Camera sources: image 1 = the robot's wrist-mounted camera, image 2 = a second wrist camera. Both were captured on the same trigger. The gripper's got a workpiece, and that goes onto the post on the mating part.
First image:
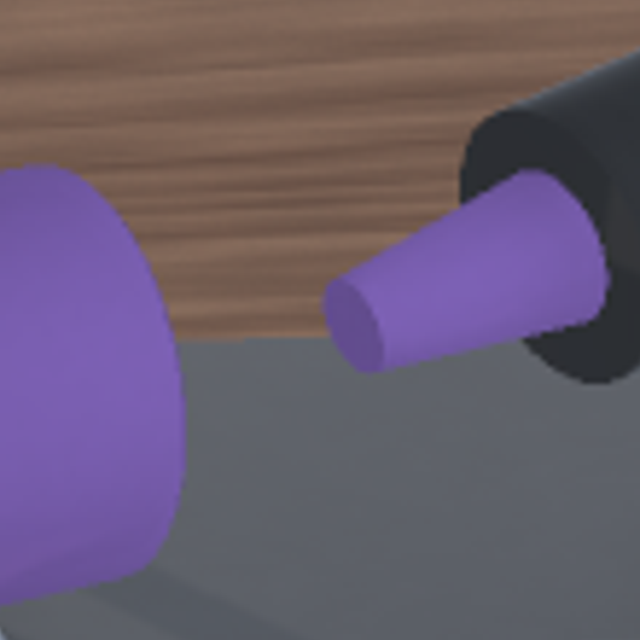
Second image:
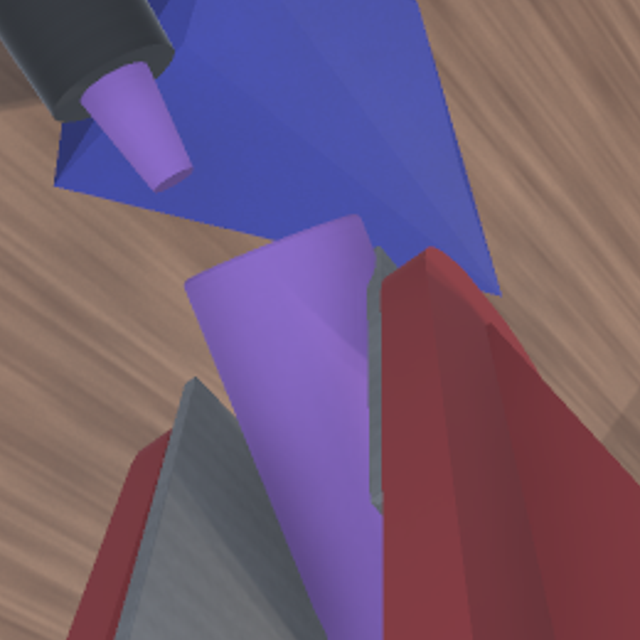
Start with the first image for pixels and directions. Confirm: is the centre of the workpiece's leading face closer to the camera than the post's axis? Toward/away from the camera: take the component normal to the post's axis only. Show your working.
The first image: leading end at [77, 370], post at [353, 326]
The second image: leading end at [271, 248], post at [173, 180]
Let g be the gap along the axis, d the offset away from the first image's camera, and s the offset downward in the first image
s ≈ -2.3 mm
In the first image it looks 10.4 mm out along the axis: 0.88 g + 0.47 d + 0.01 s = 10.4
In the second image it looks 4.1 mm across the axis (right is positive): 0.81 d + 0.59 s = 4.1
Solving: g = 8.2 mm, d = 6.7 mm
Answer: no
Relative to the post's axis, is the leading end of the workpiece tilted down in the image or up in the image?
down
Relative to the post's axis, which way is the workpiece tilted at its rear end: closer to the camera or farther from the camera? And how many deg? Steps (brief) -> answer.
If it were straight, the workpiece would be seen about 67° from end-on
It's seen about 62° from end-on
Its rear end leans 67 - 62 = 5° closer to the camera, so its leading end points farther from the camera
Answer: closer, 5°
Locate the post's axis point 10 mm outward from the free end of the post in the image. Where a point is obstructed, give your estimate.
[126, 417]
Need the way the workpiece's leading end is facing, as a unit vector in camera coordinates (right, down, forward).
[0.92, -0.15, 0.36]
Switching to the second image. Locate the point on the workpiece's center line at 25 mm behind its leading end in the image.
[377, 513]
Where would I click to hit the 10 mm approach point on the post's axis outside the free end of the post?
[237, 284]
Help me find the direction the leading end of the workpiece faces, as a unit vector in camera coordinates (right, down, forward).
[-0.37, -0.93, -0.04]
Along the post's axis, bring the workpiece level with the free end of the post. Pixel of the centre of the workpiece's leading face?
[221, 168]
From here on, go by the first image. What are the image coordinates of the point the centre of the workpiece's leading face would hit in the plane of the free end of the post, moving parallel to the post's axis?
[253, 301]
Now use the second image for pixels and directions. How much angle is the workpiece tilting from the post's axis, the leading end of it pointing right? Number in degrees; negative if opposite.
10
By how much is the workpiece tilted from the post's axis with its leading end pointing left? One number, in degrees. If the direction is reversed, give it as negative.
-10
